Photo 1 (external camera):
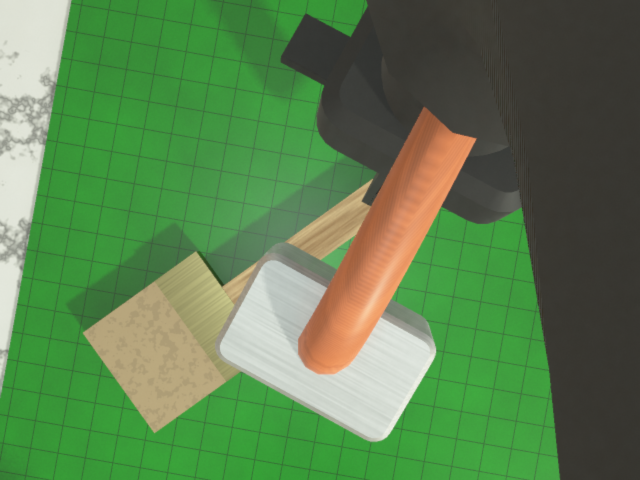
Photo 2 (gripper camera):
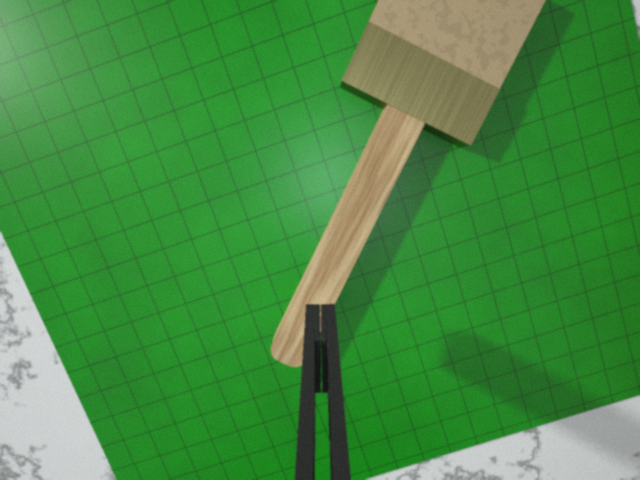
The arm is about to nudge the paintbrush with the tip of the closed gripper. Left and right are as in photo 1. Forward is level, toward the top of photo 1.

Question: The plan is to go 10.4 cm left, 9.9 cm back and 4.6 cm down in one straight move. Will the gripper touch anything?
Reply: Yes
